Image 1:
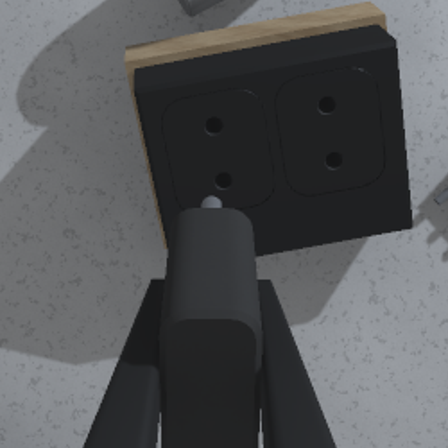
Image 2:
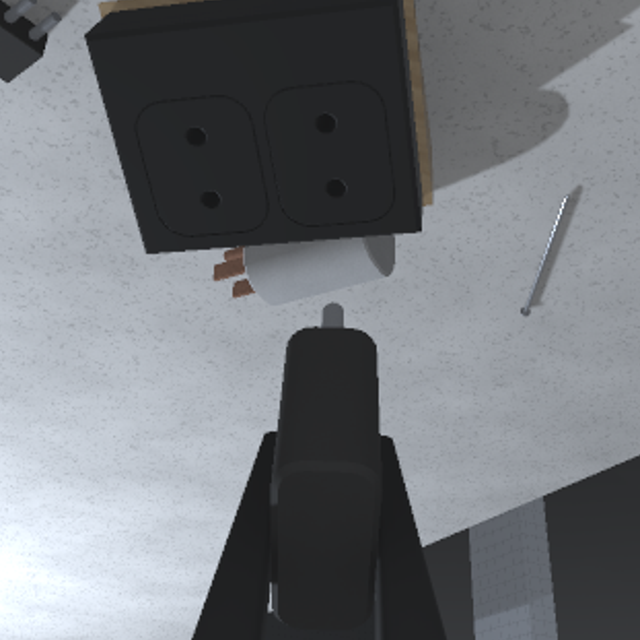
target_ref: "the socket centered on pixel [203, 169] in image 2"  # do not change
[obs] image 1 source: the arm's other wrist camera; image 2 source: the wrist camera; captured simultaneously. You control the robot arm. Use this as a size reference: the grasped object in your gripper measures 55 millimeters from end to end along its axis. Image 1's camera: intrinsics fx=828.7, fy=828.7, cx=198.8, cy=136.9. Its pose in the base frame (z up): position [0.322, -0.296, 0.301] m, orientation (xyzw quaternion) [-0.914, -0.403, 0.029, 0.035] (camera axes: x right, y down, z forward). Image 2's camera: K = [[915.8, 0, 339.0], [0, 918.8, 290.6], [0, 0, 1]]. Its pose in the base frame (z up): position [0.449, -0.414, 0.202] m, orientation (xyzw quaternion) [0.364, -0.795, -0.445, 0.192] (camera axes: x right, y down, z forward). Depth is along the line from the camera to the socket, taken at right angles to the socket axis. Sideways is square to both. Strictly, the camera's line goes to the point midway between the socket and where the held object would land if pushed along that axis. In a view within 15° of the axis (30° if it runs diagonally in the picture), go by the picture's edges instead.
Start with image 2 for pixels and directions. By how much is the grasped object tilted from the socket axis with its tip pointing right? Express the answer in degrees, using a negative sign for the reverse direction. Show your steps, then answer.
Tip at [331, 349]
50 mm back along its center line: [325, 529]
If it were straight, that would be at [301, 531]
The difference has a component of 20.6 px right
At about 6.2 px/mm, that's 20.6 / 6.2 = 3.3 mm
Its back end leans asin(3.3 / 50) = 4° that way, so its tip points left
So: -4

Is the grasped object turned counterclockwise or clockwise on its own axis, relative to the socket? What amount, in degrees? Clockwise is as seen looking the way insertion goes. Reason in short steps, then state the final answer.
Across its tip, its midline runs from [321, 349] to [341, 350]
Matched to the socket, that would run from [321, 350] to [341, 348]
So it's rolled about 10° clockwise
So: clockwise, 10°

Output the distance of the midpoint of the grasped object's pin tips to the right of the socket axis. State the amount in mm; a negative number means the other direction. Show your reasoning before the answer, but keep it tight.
Tip at [331, 349], socket at [203, 169]
Gap along the axis ≈ 75.5 mm
Pushed straight in, it lands at [358, 190]
Its miss has a component of 153.4 px right
Scale that way ≈ 3.64 px/mm
Offset = 153.4 / 3.64 = 42.1 mm
So: 42.1

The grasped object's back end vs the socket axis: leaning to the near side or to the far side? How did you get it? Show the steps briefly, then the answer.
If it were straight, the grasped object would be seen about 36° from end-on
It's seen about 35° from end-on
Its back end leans 36 - 35 = 1° to the near side, so its tip points to the far side
So: near side
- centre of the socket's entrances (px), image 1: [330, 133]
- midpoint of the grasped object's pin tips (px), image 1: [211, 241]
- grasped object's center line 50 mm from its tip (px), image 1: [210, 386]
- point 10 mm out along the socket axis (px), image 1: [337, 145]
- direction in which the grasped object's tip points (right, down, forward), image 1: [0.02, -0.37, 0.93]
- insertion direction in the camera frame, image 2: [0.09, -0.53, 0.85]
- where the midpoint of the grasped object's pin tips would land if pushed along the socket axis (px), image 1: [194, 126]

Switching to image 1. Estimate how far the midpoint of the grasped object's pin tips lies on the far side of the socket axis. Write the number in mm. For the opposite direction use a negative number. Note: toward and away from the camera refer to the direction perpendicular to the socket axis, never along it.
-18.1

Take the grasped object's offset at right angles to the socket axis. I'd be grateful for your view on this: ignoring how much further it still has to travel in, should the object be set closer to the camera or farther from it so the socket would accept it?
farther
